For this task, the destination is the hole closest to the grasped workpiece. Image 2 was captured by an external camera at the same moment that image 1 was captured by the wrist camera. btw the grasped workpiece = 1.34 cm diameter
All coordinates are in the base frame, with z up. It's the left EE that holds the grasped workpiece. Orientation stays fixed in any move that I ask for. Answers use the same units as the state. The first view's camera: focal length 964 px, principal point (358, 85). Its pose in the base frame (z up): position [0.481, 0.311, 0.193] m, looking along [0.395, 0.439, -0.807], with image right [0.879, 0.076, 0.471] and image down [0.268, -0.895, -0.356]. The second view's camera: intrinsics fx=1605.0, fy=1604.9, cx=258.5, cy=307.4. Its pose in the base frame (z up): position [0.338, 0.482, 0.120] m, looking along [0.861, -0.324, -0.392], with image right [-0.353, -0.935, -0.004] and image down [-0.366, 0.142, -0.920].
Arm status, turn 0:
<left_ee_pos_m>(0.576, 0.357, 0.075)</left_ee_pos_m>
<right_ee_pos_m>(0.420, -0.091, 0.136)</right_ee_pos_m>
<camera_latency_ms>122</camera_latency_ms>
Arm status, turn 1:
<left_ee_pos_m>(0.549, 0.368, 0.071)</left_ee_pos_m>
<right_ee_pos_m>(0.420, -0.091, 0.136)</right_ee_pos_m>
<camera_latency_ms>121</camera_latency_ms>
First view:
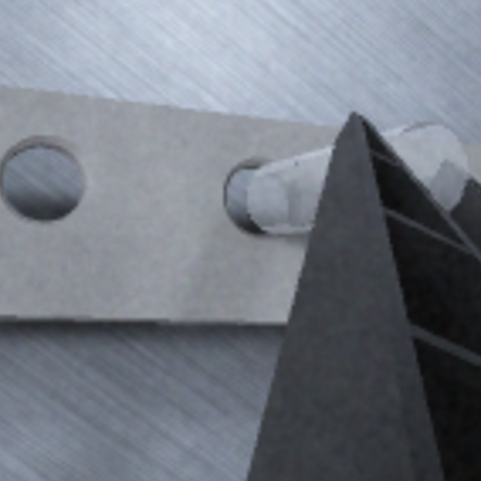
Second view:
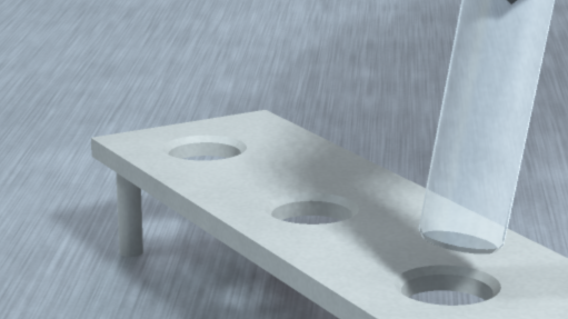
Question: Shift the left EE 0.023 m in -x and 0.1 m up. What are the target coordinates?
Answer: (0.526, 0.368, 0.171)
